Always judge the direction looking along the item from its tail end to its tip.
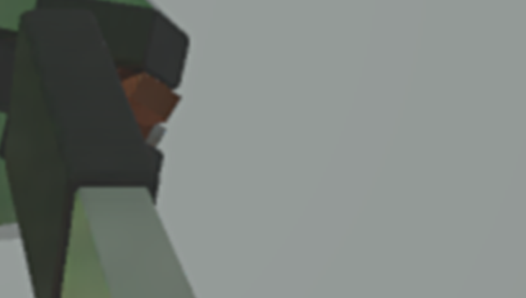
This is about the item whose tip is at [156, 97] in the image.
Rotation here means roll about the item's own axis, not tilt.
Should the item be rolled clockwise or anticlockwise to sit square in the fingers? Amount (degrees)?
17.9° clockwise
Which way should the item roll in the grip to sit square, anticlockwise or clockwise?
clockwise
